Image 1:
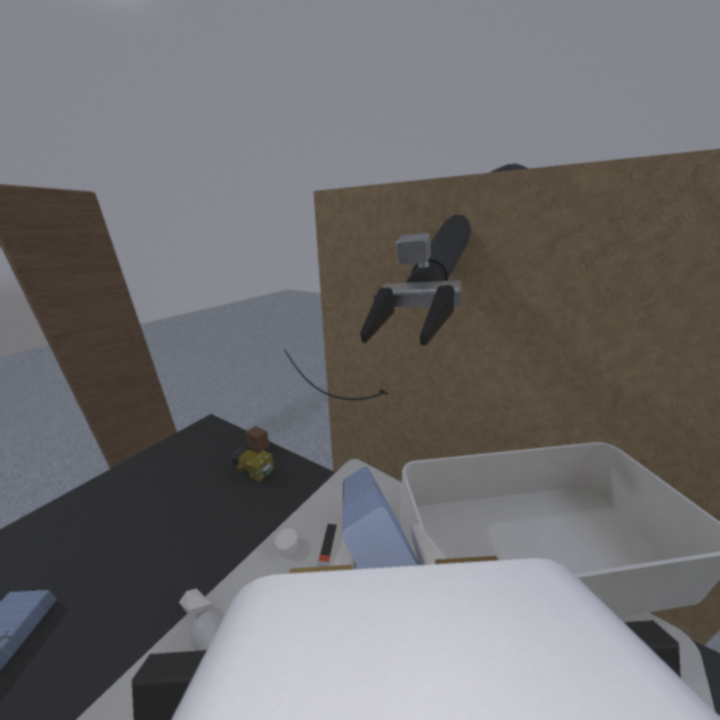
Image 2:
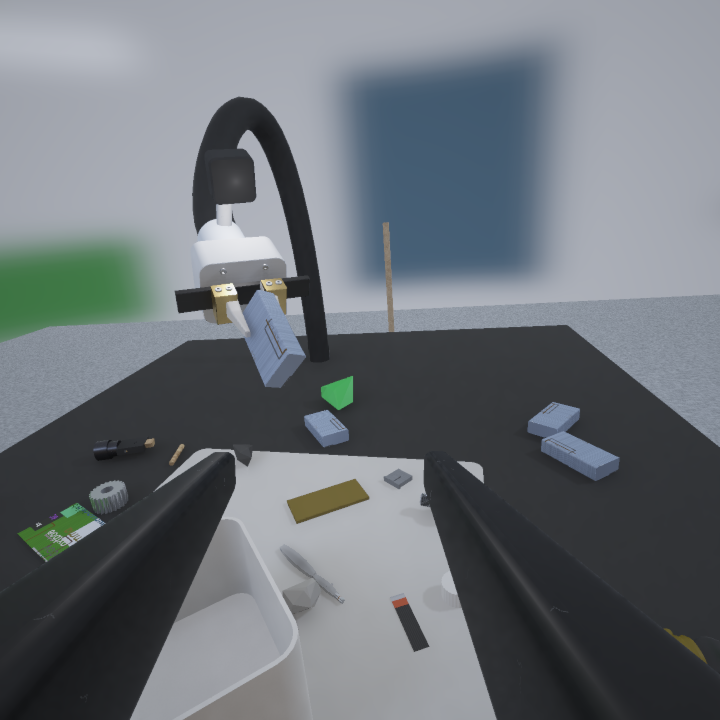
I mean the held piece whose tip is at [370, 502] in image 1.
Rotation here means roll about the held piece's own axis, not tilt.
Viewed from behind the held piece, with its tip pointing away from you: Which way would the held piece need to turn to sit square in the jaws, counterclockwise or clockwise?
clockwise

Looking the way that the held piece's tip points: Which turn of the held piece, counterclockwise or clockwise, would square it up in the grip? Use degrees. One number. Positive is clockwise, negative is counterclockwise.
+27

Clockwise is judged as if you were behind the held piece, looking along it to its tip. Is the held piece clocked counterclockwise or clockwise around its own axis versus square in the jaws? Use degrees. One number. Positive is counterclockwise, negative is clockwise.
+27

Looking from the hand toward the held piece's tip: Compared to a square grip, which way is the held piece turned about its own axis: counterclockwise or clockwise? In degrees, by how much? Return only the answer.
counterclockwise, 27°
